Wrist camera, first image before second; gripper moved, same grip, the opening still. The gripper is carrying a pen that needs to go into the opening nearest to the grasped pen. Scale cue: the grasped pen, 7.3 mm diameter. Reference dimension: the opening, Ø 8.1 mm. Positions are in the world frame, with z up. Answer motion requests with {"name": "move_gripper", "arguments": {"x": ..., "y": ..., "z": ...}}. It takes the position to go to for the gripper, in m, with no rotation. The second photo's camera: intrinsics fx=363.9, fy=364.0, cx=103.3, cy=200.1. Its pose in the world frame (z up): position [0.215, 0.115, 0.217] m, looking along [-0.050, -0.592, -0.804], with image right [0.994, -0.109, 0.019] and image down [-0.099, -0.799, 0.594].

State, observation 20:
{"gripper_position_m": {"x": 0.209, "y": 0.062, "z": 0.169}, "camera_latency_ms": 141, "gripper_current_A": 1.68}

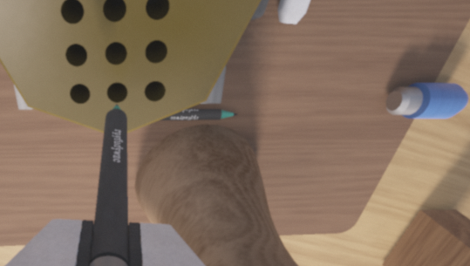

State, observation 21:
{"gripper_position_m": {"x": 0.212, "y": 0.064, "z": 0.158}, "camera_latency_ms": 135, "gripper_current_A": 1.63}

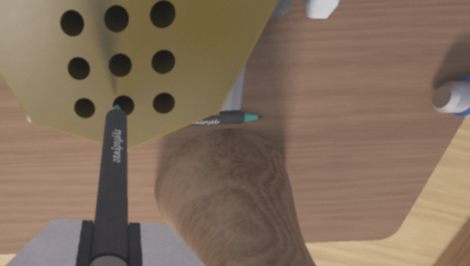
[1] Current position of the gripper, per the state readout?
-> {"x": 0.212, "y": 0.064, "z": 0.158}
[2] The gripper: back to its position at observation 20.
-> {"name": "move_gripper", "arguments": {"x": 0.209, "y": 0.062, "z": 0.169}}
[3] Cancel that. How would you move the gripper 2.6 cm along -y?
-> {"name": "move_gripper", "arguments": {"x": 0.212, "y": 0.038, "z": 0.158}}
